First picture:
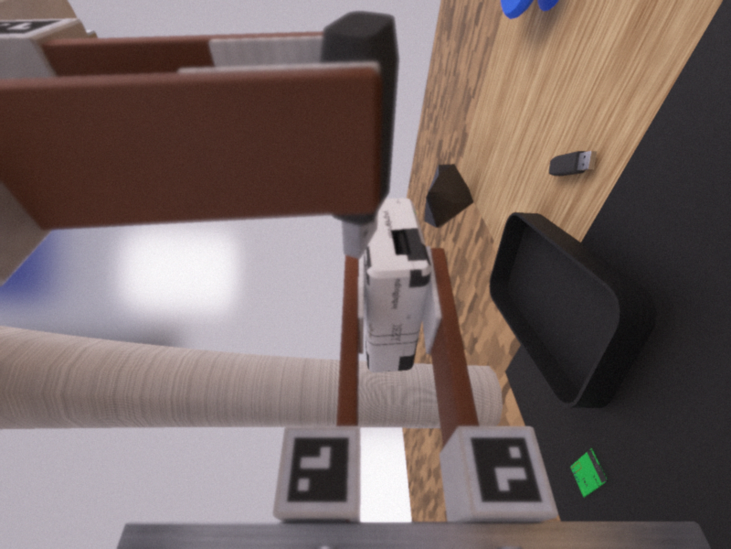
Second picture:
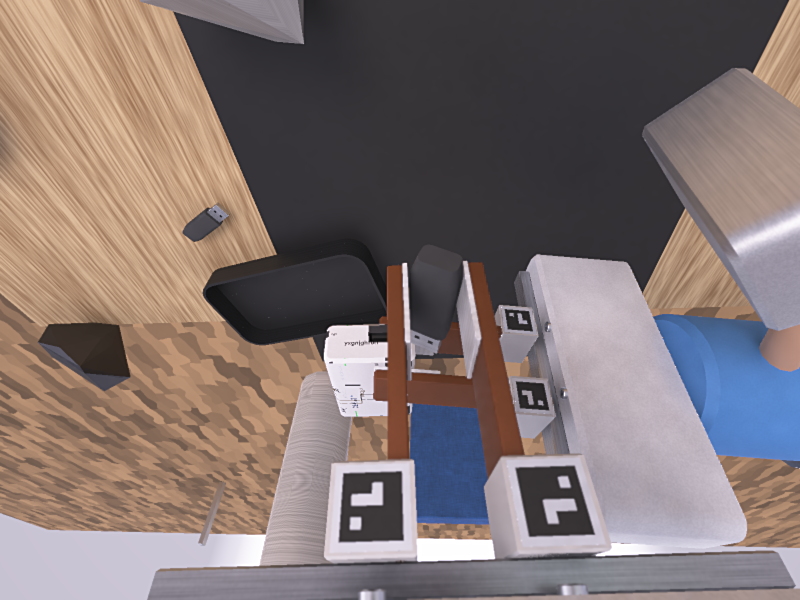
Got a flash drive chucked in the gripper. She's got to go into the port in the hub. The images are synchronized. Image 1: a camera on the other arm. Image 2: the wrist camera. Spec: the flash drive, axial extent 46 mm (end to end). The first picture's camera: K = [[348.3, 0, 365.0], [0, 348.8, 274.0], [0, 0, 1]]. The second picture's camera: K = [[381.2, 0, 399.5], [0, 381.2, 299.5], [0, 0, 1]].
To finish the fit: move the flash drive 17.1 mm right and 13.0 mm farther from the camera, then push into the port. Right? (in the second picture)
Not yet. That move goes the wrong way. Tilt the flash drive's tail end 3° left, pivoting on its tip. Roll it 26° counterclockwise, as seen from its tail end. Move the flash drive 17.1 mm left and 13.0 mm farther from the camera. Then push it straight in.
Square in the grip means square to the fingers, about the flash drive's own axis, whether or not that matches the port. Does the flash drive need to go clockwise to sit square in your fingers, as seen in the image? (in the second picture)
No
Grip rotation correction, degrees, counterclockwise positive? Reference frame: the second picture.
+26°
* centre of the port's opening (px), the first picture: (400, 241)
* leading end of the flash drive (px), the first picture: (361, 241)
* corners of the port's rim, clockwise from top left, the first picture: (390, 229), (405, 228), (411, 254), (395, 255)
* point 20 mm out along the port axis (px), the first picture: (405, 187)
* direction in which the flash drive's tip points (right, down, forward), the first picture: [-0.01, 0.65, 0.76]
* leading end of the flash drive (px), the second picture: (424, 343)
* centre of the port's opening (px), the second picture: (382, 337)
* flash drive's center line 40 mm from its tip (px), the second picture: (437, 271)
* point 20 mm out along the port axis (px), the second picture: (381, 309)
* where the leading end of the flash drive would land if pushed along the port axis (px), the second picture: (422, 363)
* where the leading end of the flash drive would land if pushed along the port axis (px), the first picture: (361, 282)
